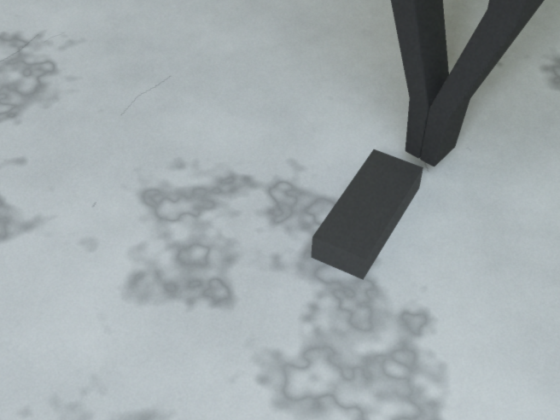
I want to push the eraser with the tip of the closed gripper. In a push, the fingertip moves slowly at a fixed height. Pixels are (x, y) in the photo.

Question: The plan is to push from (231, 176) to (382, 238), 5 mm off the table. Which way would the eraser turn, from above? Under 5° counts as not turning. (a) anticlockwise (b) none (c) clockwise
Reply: a
